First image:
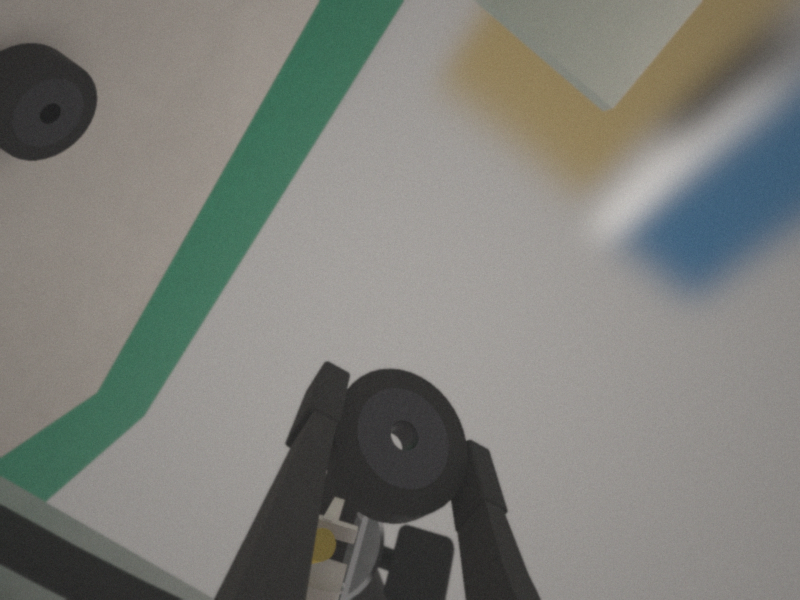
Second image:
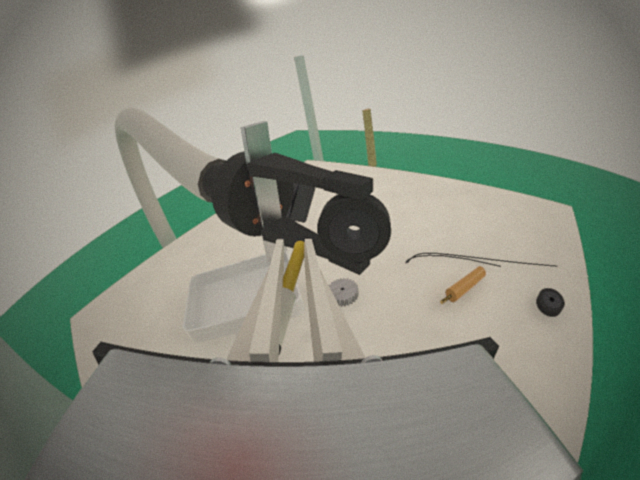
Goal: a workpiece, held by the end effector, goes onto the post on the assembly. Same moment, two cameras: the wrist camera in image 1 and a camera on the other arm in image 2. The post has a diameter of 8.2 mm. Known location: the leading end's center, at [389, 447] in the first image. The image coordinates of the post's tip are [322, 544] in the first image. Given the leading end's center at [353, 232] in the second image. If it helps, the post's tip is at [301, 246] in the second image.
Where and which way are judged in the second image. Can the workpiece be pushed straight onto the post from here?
Not yet. Swing the workpiece's tail end 2 degrees left and 3 degrees toward the camera, pivoting on its leading end. Shift the workpiece 30.2 mm left and 16.8 mm away from the camera. Then guide it straight on.
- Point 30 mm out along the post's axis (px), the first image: [368, 529]
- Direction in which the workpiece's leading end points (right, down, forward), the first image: [-0.44, 0.57, 0.70]
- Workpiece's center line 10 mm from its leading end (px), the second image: [354, 224]
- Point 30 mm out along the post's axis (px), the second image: [309, 221]
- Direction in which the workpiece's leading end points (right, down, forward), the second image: [-0.19, 0.52, -0.83]
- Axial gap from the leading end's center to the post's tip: 2.9 mm
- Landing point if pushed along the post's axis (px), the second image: [353, 235]
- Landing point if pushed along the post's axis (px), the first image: [385, 449]
